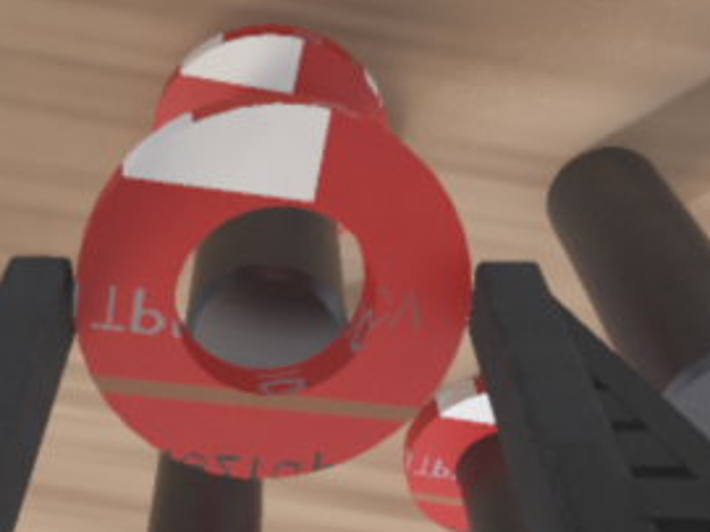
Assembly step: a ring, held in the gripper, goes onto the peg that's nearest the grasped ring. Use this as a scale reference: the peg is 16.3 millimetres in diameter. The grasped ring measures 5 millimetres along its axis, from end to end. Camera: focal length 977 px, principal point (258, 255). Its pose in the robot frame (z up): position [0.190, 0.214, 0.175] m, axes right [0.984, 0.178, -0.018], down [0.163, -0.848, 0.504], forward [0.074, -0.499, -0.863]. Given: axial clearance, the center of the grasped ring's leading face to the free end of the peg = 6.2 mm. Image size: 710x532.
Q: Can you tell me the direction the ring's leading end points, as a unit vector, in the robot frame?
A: [-0.10, -0.21, -0.97]
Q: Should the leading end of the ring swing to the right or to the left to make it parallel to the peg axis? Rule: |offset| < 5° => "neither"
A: Right
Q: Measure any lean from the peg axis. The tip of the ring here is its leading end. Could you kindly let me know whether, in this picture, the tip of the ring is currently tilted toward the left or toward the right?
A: The tip is tilted toward the left.
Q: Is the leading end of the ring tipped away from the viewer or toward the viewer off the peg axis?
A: Away
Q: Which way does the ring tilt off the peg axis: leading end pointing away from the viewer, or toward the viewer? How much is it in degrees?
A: Away, 11°
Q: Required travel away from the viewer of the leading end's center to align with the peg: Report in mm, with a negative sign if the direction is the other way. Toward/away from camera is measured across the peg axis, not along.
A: 11
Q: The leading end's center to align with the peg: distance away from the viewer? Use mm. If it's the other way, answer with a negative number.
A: 11
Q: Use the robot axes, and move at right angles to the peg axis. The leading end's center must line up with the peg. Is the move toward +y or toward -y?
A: -y
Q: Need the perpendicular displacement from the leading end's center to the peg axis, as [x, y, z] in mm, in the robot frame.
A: [1.6, -10.6, 0.0]
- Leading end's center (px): (269, 281)
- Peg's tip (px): (266, 340)
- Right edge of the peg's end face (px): (339, 342)
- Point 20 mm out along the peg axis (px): (263, 485)
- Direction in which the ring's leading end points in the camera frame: [-0.12, -0.33, 0.94]
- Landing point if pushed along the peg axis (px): (269, 246)
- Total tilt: 14°
